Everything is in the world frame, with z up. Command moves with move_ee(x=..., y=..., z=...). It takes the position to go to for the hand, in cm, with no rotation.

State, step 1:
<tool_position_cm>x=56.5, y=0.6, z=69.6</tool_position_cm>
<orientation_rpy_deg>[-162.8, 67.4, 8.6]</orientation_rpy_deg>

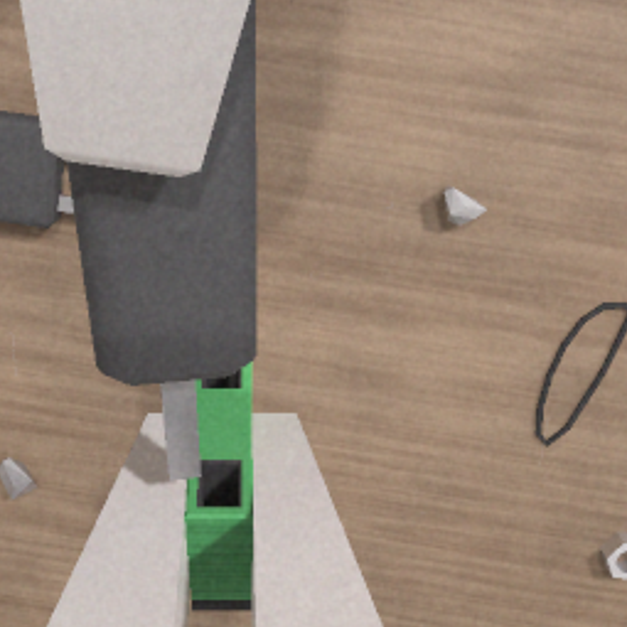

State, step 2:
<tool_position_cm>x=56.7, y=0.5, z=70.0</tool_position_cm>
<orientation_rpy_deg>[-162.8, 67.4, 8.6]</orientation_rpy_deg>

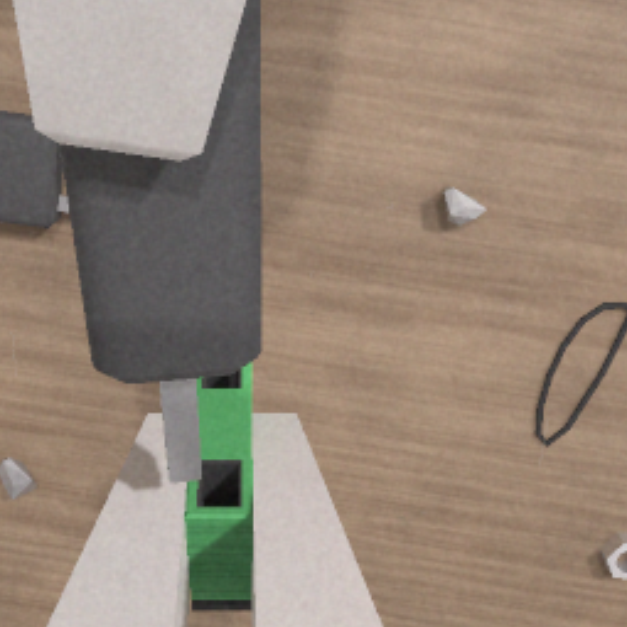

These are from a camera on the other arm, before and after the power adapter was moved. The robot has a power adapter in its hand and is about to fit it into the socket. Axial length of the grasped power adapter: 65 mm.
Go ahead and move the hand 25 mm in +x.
move_ee(x=59.2, y=0.5, z=70.0)
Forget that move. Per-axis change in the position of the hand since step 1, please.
x=0.2, y=-0.1, z=0.4
